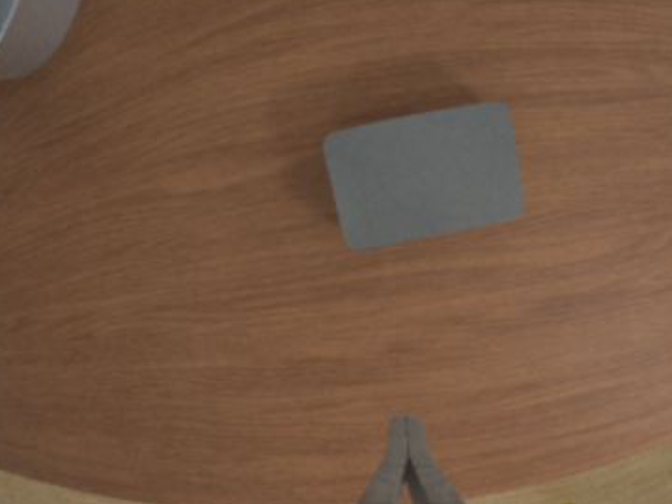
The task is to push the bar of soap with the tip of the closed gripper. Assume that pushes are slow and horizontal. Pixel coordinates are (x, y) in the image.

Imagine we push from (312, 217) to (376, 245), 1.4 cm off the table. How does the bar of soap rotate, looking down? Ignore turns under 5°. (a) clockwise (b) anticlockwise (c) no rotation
b
